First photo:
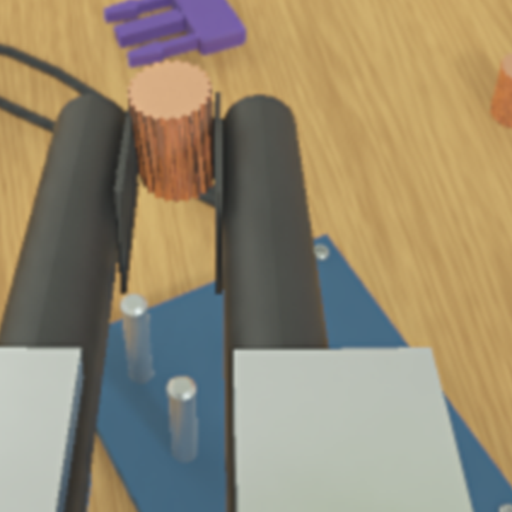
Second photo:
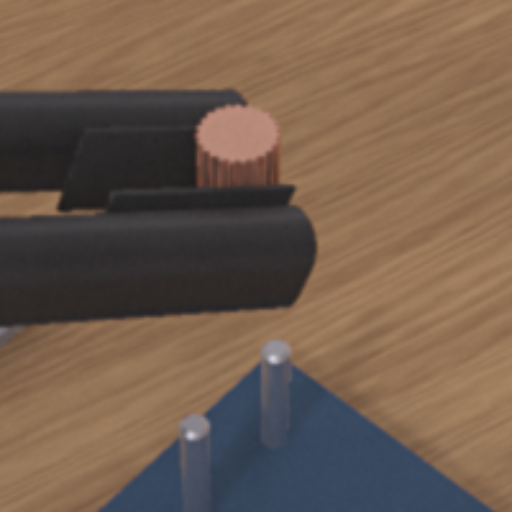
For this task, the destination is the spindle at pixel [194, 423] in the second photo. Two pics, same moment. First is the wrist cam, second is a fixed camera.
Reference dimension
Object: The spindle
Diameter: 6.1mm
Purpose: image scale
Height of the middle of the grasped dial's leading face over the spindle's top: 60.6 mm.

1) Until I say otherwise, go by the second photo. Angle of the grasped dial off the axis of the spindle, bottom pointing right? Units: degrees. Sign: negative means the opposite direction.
1

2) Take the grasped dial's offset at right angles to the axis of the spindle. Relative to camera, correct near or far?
Near

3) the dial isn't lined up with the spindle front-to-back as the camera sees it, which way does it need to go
forward, toward the camera

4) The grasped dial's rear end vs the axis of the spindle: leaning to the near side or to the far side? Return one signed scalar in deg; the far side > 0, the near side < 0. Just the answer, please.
3

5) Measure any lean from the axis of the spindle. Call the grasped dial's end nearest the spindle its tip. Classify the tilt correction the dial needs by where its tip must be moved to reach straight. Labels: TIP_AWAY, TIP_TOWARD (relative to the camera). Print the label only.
TIP_AWAY
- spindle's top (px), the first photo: (181, 385)
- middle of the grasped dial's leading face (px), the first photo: (178, 172)
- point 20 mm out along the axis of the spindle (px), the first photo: (179, 337)
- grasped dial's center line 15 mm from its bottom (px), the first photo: (172, 115)
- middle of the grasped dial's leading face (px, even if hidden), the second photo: (240, 218)
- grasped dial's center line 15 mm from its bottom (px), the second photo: (238, 159)
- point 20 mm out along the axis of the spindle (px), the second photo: (192, 365)
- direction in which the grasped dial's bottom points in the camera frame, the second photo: [0.06, 0.76, 0.65]
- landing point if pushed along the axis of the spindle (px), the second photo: (241, 412)
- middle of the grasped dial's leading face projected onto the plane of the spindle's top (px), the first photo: (185, 347)
